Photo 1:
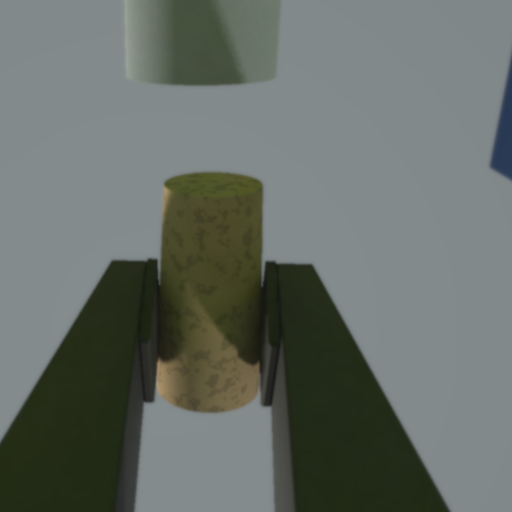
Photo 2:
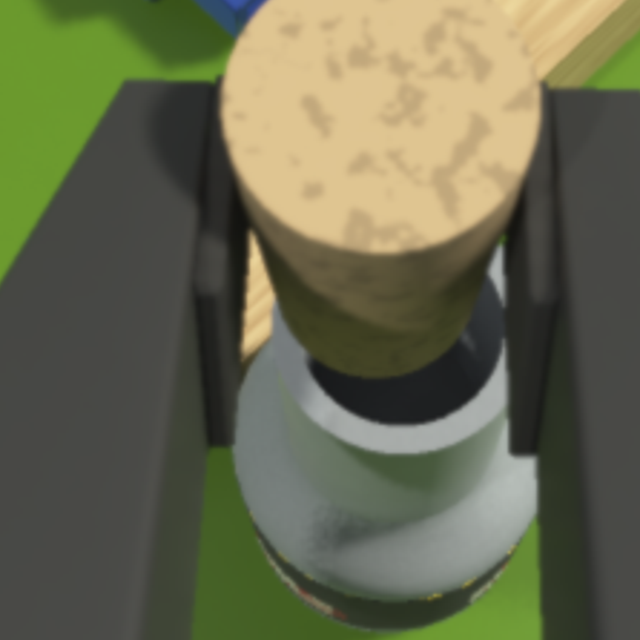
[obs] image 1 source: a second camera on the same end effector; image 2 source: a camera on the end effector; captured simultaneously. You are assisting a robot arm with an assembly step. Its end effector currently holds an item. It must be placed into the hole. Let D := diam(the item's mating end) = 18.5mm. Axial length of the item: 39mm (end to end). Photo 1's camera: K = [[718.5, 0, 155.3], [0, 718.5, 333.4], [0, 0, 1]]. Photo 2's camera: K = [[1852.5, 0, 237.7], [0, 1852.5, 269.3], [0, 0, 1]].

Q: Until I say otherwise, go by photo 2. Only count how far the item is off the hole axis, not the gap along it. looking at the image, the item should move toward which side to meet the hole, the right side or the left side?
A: the right side

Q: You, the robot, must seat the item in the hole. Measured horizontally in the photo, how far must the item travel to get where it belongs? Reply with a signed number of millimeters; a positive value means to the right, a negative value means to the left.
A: +2.5 mm
